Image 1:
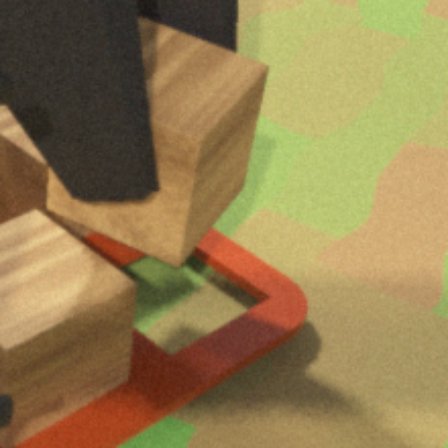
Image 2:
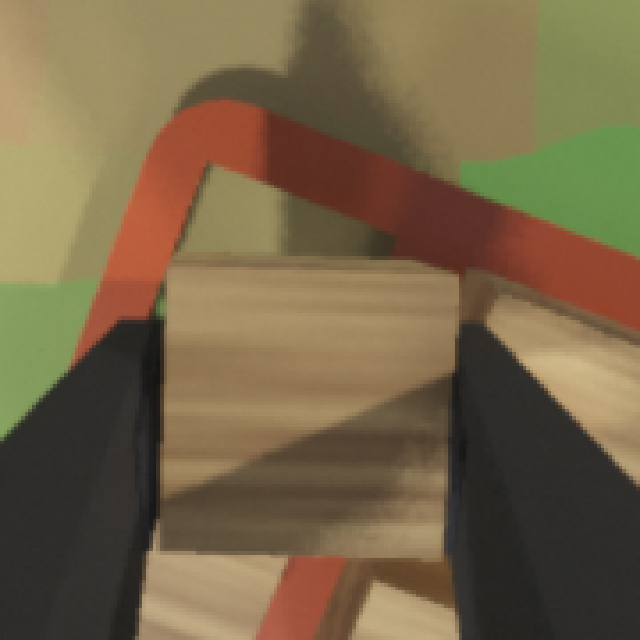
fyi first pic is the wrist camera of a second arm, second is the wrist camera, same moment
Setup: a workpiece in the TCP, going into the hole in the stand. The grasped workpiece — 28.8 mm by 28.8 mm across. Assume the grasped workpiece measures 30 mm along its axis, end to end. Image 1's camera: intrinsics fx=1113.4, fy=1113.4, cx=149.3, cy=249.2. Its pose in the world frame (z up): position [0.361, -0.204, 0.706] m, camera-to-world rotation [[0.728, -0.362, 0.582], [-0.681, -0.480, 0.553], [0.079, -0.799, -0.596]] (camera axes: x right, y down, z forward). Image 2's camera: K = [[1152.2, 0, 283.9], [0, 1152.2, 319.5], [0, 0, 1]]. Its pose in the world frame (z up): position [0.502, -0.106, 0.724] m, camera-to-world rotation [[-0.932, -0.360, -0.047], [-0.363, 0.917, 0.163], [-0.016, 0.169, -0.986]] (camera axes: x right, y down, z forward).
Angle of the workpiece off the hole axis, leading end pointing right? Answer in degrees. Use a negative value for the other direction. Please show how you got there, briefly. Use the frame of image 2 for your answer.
Leading end at [290, 371]
20 mm back along its center line: [301, 398]
If it were straight, that would be at [288, 411]
The difference has a component of 12.7 px right
At about 9.32 px/mm, that's 12.7 / 9.32 = 1.4 mm
Its back end leans asin(1.4 / 20) = 4° that way, so its leading end points left
Final answer: -4
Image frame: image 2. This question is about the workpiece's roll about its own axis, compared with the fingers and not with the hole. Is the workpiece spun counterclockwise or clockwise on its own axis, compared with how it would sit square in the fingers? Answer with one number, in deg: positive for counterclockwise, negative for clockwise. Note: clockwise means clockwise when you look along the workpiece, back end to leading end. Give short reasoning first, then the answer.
Across its leading end, its midline runs from [174, 367] to [405, 375]
Square in the fingers, that would run from [174, 371] to [405, 371]
So it's rolled about 2° clockwise
Final answer: -2
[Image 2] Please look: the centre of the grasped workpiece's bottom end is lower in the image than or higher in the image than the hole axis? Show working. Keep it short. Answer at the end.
Leading end at [290, 371], hole at [266, 295]
Gap along the axis ≈ 22.8 mm
Pushed straight in, it lands at [292, 337]
Its miss has a component of 42.0 px down in the image
Scale that way ≈ 6.87 px/mm
Offset = 42.0 / 6.87 = 6.1 mm
Final answer: Lower
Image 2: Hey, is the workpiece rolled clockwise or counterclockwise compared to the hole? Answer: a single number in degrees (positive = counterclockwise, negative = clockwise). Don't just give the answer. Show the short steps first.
Across its leading end, its midline runs from [174, 367] to [405, 375]
Matched to the hole, that would run from [181, 330] to [397, 411]
So it's rolled about 19° counterclockwise
Final answer: 19
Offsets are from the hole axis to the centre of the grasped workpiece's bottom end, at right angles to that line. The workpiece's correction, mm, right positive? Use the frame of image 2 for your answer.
-3.7 mm
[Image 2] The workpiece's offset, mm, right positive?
3.7 mm
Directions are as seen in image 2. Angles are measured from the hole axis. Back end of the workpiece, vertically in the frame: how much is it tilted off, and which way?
4°, up
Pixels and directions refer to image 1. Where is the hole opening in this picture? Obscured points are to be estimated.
[172, 288]
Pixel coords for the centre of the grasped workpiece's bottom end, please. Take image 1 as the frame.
[147, 198]
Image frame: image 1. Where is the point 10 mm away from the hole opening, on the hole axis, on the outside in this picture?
[177, 250]
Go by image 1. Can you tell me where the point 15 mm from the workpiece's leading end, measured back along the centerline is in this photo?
[156, 137]
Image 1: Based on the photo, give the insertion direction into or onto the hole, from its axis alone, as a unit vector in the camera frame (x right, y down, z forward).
[-0.08, 0.80, 0.60]
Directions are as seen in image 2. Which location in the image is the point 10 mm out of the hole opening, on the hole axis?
[263, 306]
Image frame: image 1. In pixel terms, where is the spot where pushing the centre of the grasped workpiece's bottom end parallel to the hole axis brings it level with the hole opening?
[139, 288]
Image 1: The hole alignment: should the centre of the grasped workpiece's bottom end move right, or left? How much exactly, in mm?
7.1 mm right
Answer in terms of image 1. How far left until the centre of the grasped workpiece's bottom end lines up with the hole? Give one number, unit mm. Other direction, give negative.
-7.1
